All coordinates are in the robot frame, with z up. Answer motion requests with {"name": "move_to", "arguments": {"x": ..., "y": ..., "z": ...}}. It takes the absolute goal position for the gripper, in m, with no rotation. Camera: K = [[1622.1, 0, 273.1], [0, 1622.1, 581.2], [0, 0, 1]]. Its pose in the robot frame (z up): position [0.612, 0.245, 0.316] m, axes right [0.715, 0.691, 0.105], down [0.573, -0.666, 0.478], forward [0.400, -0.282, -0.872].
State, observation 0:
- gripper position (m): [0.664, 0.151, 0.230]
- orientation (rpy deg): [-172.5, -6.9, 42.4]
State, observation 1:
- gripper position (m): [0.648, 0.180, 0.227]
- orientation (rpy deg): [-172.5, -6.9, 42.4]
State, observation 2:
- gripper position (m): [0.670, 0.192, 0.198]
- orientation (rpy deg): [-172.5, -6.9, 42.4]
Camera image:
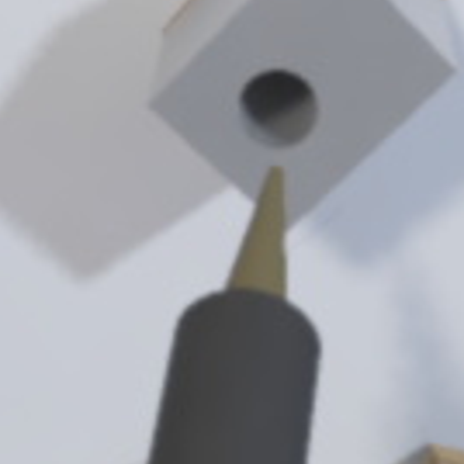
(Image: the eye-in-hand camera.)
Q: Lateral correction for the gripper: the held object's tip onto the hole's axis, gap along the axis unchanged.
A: {"name": "move_to", "arguments": {"x": 0.669, "y": 0.193, "z": 0.198}}
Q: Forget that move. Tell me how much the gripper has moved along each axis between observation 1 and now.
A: [0.022, 0.012, -0.029]
